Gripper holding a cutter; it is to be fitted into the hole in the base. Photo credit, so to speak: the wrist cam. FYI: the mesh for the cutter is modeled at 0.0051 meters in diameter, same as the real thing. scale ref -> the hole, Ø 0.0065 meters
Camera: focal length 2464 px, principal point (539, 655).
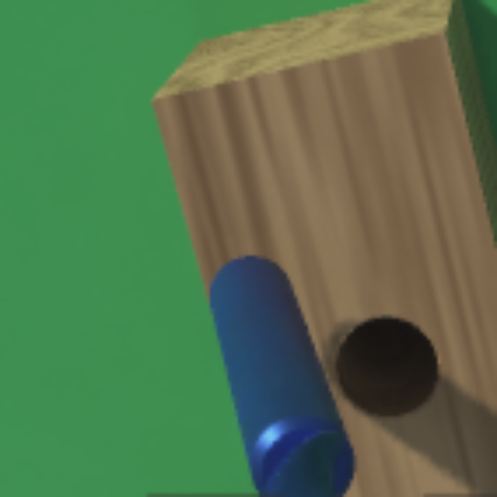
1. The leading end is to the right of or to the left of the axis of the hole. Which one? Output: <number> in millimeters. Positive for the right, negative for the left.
-9.4
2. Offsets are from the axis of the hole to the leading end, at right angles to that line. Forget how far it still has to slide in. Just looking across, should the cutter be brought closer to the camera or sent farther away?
farther away
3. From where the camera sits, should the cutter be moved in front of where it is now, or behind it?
behind
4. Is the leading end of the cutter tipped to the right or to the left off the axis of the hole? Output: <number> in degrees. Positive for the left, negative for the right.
10
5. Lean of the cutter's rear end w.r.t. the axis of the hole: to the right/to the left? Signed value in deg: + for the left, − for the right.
-10
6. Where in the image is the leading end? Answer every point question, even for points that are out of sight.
(250, 295)
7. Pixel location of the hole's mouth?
(387, 368)
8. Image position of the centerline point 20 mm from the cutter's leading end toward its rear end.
(279, 387)
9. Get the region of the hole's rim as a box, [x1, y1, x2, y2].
[336, 318, 438, 417]
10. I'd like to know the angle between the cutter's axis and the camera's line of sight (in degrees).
15
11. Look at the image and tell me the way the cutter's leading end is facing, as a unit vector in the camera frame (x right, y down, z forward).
[-0.18, -0.38, 0.91]
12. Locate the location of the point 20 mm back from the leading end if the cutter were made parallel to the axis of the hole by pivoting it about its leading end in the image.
(210, 386)
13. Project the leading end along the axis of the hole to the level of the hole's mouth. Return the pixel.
(256, 282)
